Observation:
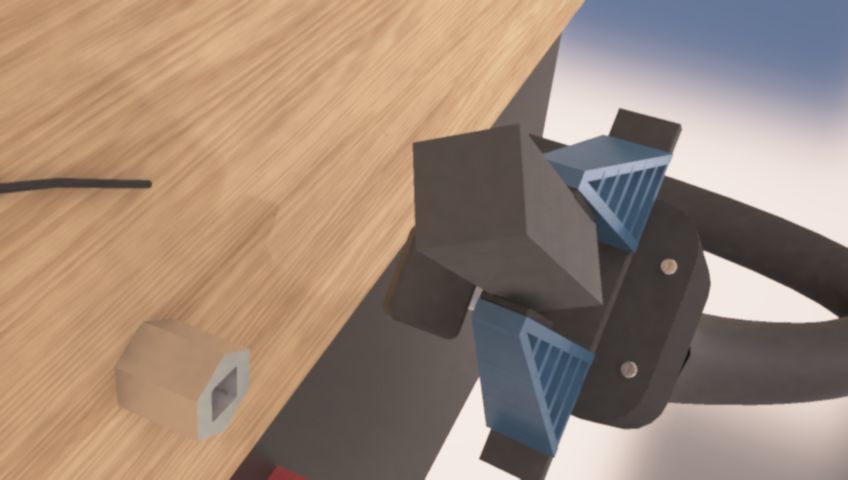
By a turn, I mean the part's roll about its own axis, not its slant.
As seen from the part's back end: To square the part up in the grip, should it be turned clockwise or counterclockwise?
counterclockwise
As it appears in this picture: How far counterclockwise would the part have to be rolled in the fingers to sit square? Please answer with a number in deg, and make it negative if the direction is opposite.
-26.2
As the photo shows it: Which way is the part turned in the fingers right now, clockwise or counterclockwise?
counterclockwise
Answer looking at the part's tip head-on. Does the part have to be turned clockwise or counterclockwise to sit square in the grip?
clockwise
